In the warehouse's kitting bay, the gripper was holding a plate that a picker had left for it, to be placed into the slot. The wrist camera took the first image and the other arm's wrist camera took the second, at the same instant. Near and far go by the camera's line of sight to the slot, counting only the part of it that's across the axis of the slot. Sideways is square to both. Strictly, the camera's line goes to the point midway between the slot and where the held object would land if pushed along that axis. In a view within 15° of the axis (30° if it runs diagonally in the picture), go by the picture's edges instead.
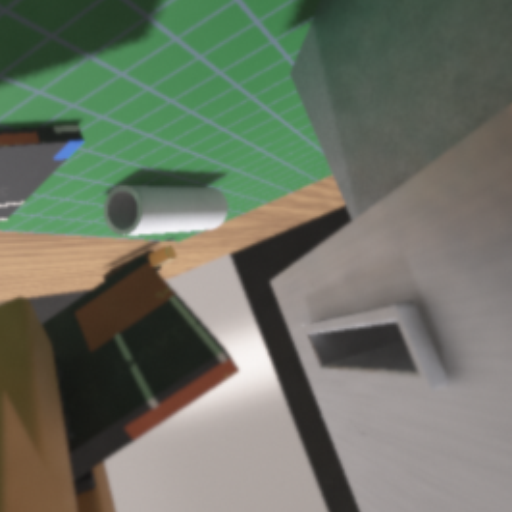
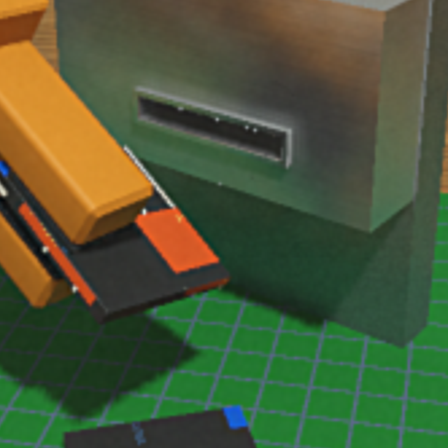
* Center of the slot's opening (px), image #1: (348, 349)
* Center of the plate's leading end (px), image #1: (181, 301)
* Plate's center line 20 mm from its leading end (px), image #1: (88, 364)
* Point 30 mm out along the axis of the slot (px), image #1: (164, 406)
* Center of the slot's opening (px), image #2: (206, 127)
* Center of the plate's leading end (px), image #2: (173, 215)
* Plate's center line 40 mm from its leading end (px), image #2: (67, 237)
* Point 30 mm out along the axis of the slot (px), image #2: (133, 166)
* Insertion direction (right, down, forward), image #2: [0.59, -0.37, 0.72]
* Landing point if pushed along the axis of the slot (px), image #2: (223, 185)
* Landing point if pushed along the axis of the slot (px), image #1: (303, 260)

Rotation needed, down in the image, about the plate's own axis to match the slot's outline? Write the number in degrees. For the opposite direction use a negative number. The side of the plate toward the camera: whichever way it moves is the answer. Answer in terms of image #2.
-32

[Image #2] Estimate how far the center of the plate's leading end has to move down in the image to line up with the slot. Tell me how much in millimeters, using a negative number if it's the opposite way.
-16

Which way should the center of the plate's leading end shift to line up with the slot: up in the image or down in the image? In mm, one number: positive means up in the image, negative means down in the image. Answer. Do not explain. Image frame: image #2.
16

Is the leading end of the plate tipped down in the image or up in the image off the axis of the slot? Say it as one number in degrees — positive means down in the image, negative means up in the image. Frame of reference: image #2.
12

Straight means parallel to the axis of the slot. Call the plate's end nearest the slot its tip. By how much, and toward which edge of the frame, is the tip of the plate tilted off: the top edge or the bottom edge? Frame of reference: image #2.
12° toward the bottom edge

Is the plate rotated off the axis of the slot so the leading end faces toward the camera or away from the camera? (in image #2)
Away

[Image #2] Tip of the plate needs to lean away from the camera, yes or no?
No

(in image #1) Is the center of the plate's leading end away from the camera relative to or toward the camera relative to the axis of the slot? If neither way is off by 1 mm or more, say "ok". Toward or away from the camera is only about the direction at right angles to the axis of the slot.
Away
